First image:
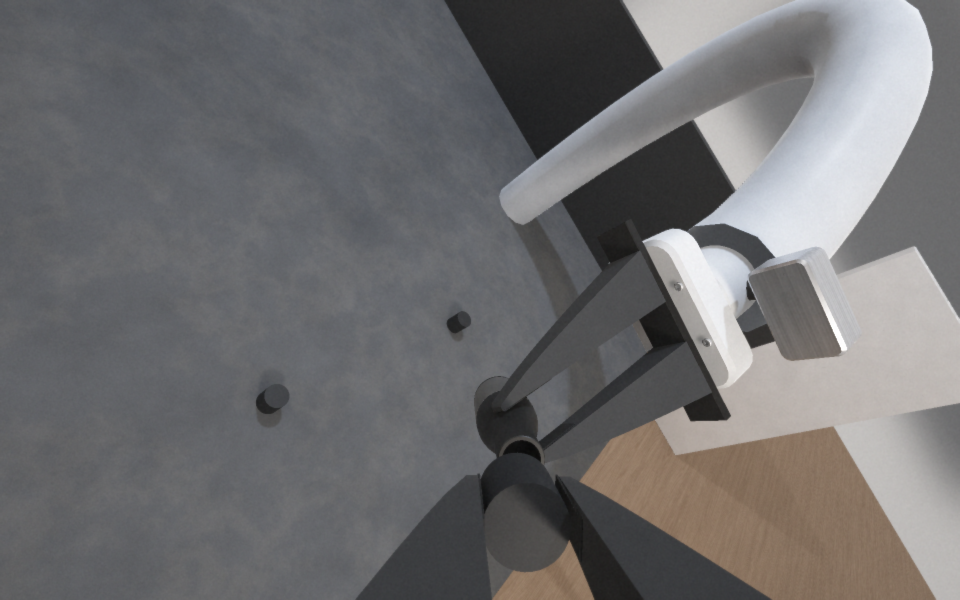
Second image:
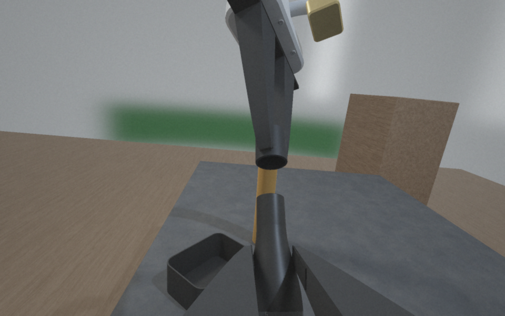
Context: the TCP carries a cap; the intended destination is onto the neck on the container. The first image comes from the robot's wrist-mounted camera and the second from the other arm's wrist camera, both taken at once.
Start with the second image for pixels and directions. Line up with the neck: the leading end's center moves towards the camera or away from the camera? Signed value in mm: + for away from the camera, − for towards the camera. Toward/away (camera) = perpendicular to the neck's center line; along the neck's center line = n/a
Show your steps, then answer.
The second image: leading end at [271, 162], neck at [270, 198]
The first image: leading end at [515, 489], neck at [521, 459]
Let g be the gap along the axis, d the offset away from the second image's camera, and s the offset to the right in the second image
s ≈ 1.8 mm
In the second image it looks 24.6 mm out along the axis: 0.94 g - 0.35 d = 24.6
In the first image it looks -5.0 mm across the axis (right is positive): -1.0 d + 0.02 s = -5.0
Solving: g = 28.0 mm, d = 5.0 mm
Answer: -5.0
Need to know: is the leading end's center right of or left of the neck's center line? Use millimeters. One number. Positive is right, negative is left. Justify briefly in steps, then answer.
Leading end at [271, 162], neck at [270, 198]
Gap along the axis ≈ 28.1 mm
Pushed straight on, it lands at [273, 200]
Its miss has a component of 2.7 px right
Scale that way ≈ 1.55 px/mm
Offset = 2.7 / 1.55 = 1.7 mm
Answer: 1.7
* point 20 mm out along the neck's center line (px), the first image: [529, 479]
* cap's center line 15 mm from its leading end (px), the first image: [521, 510]
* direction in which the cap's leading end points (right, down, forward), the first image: [-0.03, 0.01, 1.00]
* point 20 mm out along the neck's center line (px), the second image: [269, 170]
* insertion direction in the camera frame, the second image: [0.00, 0.87, -0.49]
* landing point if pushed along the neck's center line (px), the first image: [507, 460]
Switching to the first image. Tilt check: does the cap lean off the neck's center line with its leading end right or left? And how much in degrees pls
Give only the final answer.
0°
